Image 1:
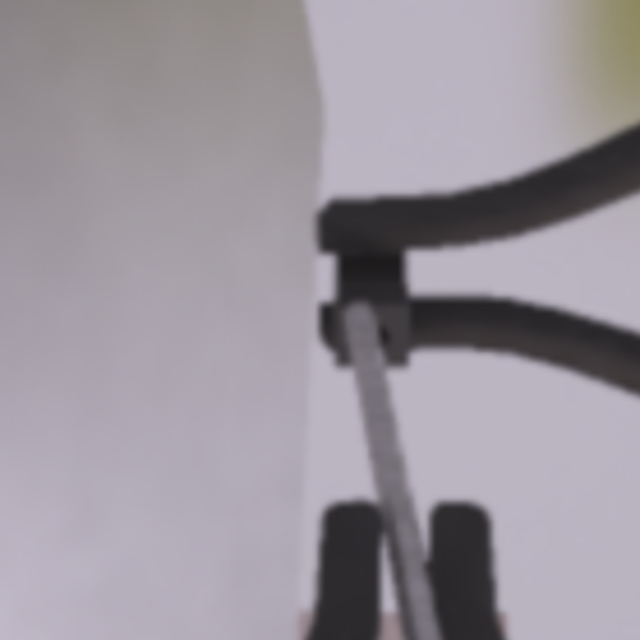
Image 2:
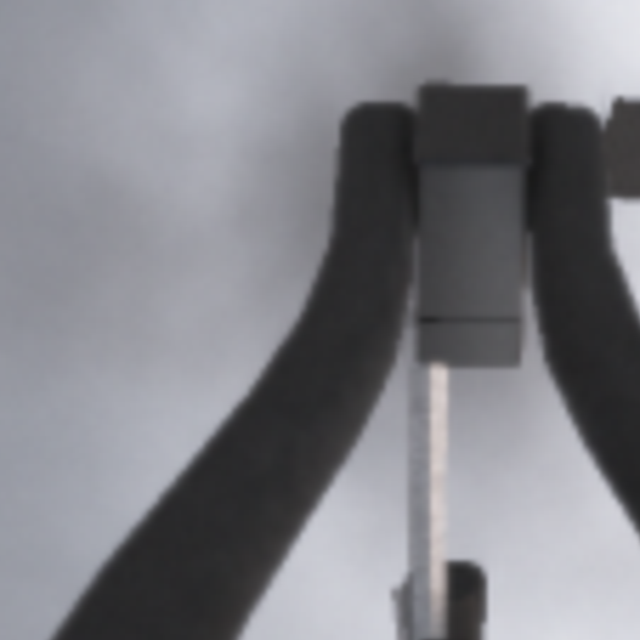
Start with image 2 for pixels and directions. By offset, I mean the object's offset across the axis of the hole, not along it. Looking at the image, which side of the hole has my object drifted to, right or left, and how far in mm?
Left, 3.7 mm

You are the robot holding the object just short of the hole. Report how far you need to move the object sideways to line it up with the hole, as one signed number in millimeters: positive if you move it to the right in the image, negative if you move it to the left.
+3.7 mm

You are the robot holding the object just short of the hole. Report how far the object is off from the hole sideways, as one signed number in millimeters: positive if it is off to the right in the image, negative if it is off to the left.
-3.7 mm

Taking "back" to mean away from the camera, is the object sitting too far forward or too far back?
too far back

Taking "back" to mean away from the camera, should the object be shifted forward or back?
forward

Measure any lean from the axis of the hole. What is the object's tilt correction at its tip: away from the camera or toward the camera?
The tip needs 5° toward the camera.

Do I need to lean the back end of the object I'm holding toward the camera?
No.

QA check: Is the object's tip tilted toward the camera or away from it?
The tip is tilted 5° away from the camera.
